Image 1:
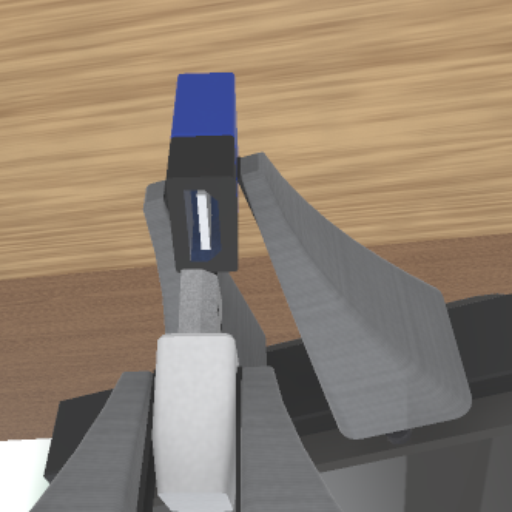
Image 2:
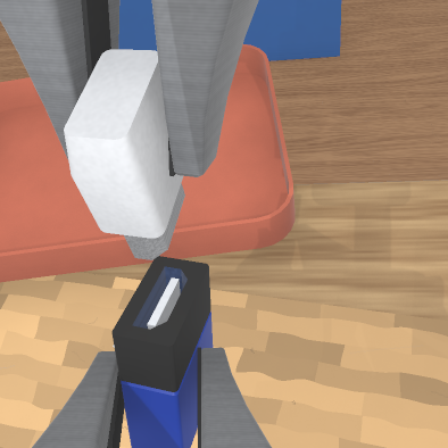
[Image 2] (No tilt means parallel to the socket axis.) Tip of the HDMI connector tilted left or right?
Right
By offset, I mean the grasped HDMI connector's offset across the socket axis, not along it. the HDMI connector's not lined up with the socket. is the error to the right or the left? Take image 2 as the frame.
to the right
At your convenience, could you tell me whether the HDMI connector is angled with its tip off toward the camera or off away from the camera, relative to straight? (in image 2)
Away
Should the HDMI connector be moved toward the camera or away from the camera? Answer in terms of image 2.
toward the camera
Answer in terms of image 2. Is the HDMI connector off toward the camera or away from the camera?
away from the camera
